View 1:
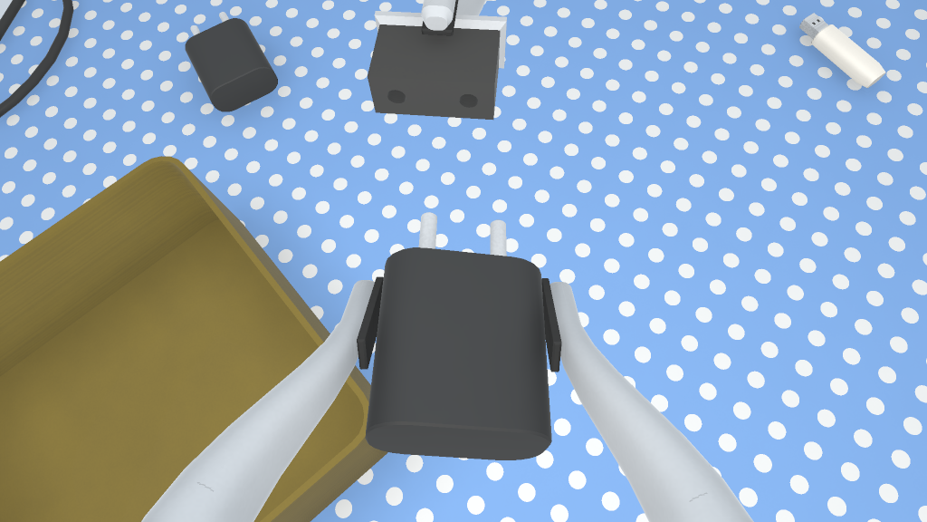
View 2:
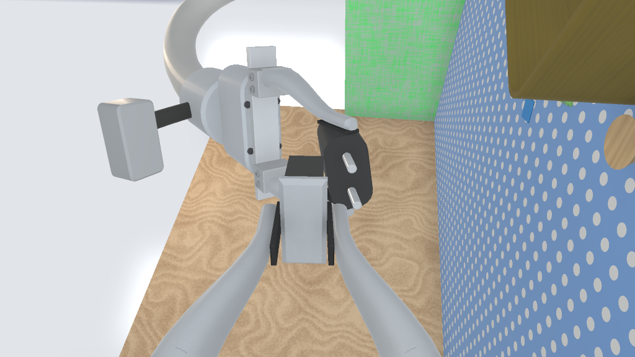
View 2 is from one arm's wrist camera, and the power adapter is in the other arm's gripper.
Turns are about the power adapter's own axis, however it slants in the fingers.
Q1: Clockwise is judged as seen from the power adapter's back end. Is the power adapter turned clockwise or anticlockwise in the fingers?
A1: clockwise
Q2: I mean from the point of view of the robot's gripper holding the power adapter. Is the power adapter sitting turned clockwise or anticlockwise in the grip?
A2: clockwise
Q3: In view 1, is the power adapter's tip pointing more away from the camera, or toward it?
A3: away
